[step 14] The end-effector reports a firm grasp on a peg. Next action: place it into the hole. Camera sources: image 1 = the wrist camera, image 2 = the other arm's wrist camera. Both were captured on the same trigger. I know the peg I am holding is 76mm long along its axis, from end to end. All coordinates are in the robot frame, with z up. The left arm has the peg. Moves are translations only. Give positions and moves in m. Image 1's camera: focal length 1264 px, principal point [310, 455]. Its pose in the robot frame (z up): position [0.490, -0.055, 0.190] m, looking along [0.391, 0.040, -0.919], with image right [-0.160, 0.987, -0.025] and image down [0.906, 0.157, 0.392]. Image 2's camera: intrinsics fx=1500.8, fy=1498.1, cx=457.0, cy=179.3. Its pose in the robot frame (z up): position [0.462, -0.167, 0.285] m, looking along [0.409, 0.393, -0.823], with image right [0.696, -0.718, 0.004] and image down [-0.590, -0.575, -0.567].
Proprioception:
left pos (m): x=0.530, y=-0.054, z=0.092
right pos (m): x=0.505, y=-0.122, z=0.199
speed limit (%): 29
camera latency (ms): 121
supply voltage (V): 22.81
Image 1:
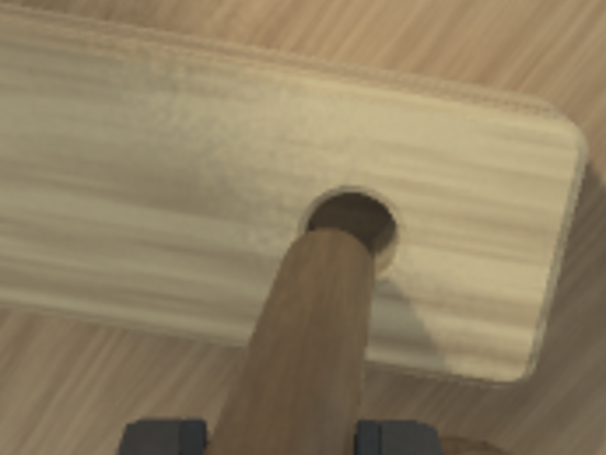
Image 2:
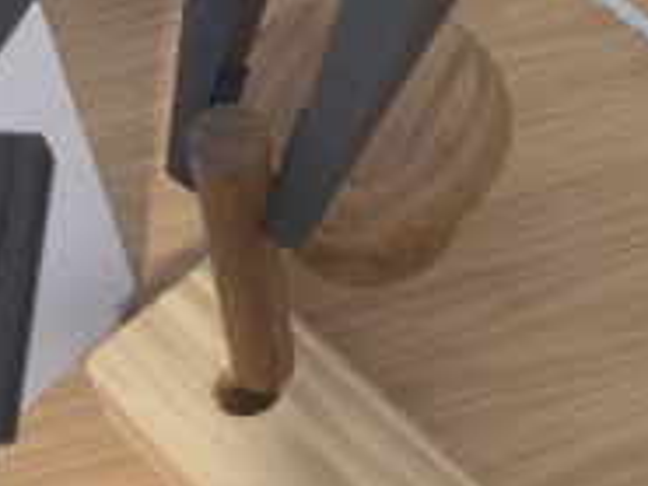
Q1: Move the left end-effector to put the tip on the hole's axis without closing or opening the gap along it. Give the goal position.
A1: x=0.527, y=-0.051, z=0.092

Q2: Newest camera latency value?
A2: 121 ms

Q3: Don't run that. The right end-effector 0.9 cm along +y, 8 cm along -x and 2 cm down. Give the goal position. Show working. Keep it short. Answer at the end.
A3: Now at x=0.505, y=-0.122, z=0.199
Move by x=-0.080, y=0.009, z=-0.020
x: 0.505 - 0.080 = 0.425
y: -0.122 + 0.009 = -0.113
z: 0.199 - 0.020 = 0.179
=> x=0.425, y=-0.113, z=0.179
